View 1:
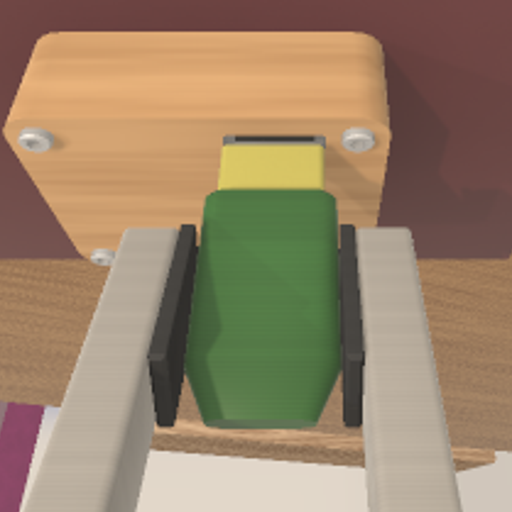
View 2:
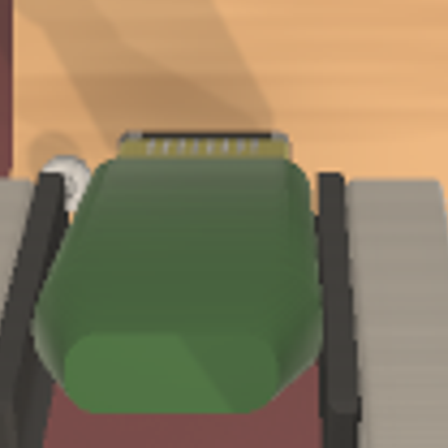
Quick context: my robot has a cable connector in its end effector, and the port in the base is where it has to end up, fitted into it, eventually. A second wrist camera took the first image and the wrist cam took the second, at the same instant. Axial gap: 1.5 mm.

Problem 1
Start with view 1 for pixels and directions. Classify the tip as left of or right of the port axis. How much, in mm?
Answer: left, 0.1 mm
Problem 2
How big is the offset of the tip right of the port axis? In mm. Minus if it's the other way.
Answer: -0.1
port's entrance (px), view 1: (274, 143)
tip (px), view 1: (273, 151)
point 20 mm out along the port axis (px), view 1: (268, 264)
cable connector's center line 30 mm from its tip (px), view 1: (263, 352)
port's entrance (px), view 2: (203, 157)
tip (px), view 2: (204, 163)
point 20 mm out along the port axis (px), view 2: (189, 244)
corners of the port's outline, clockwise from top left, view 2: (117, 130), (290, 130), (290, 184), (117, 184)
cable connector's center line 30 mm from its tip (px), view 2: (180, 312)
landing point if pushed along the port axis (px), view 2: (205, 157)
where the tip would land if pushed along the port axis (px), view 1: (273, 143)
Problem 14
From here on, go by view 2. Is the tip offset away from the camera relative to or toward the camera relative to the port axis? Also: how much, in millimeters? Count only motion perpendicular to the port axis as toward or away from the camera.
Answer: 0.0 mm
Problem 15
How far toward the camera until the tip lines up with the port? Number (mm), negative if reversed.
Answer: 0.0
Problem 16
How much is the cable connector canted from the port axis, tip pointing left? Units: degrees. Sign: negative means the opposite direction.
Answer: 0
